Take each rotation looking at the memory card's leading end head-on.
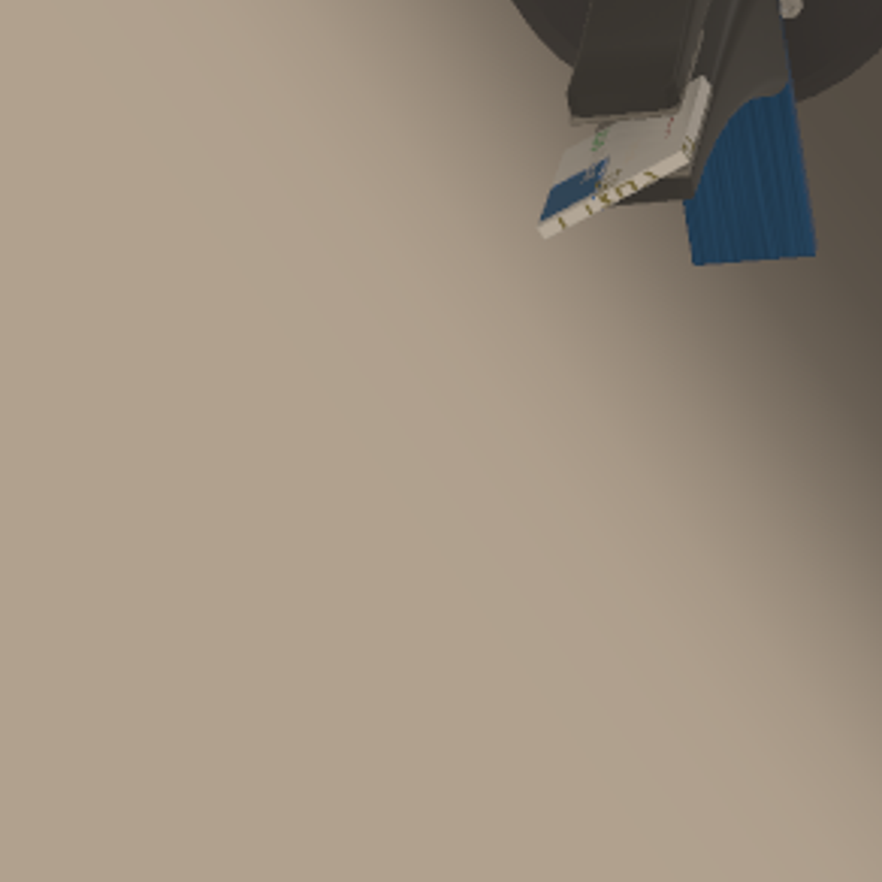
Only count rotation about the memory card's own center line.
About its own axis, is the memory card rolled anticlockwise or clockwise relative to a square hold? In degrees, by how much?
anticlockwise, 23.8 degrees
